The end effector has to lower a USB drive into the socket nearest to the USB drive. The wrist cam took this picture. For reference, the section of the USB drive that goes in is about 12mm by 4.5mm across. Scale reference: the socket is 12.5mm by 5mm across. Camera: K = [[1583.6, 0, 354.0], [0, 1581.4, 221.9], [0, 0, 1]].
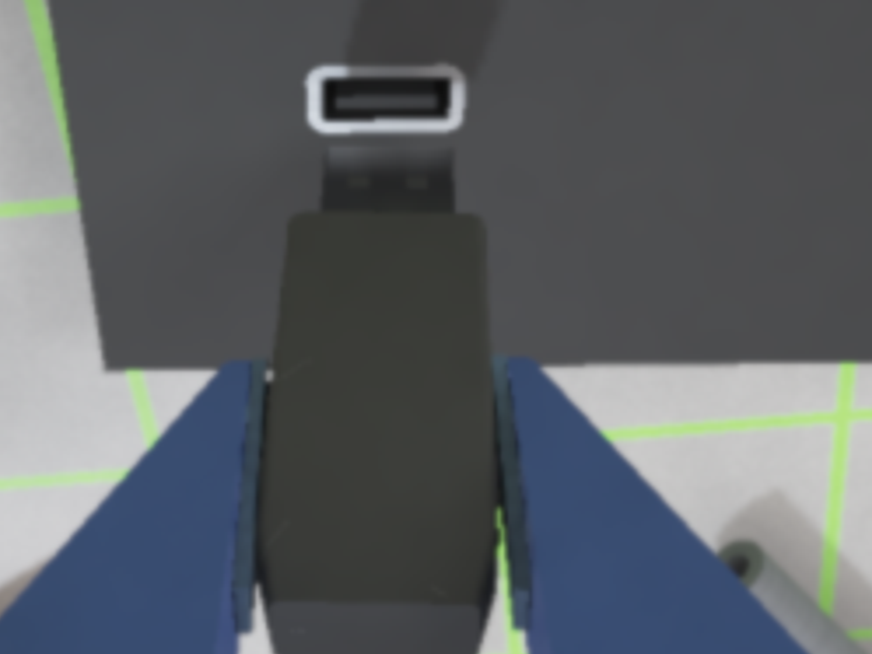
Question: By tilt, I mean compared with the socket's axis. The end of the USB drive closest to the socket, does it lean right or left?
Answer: It leans right.
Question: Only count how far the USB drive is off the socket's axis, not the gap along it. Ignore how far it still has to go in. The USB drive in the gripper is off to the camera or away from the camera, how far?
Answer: Away from the camera, 3.7 mm.
